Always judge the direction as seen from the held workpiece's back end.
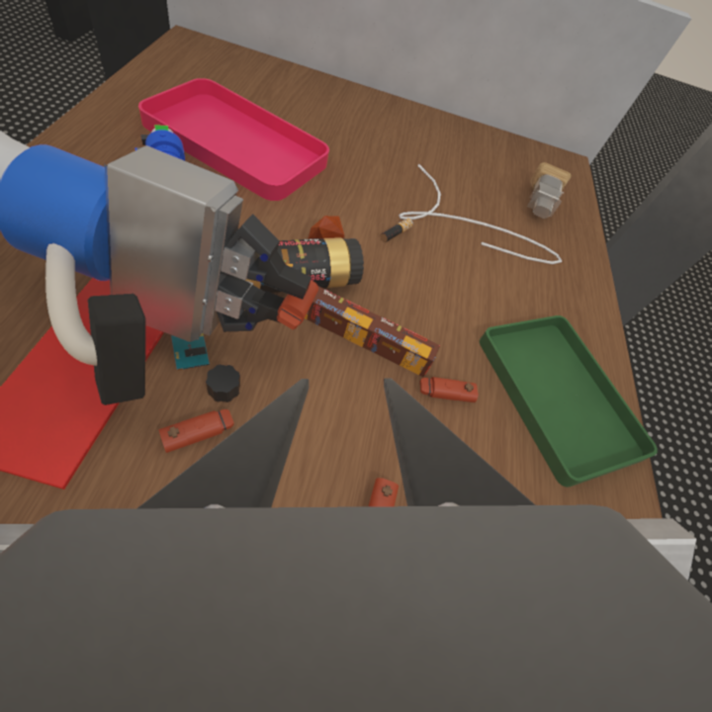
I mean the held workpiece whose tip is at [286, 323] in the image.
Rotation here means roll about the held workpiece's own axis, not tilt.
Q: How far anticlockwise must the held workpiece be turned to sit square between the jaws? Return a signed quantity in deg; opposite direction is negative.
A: -12.8
